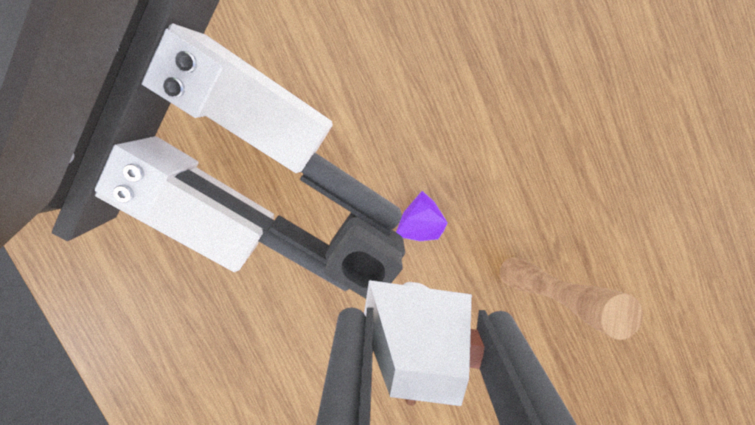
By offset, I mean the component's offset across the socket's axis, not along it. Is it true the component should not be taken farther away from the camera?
Yes
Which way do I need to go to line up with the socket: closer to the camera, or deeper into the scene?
Closer to the camera.
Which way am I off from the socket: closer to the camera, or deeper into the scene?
Deeper into the scene.
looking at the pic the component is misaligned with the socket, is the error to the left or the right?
to the right
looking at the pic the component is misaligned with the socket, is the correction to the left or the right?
to the left
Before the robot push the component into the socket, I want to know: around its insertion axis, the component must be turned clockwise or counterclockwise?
Clockwise
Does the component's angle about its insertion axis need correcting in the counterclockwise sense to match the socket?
No.
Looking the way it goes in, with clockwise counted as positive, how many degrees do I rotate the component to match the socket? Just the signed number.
+26.2
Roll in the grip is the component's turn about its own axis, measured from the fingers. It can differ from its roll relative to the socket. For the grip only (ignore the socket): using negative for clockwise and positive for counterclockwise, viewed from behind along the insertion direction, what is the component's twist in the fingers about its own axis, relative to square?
-7.4°
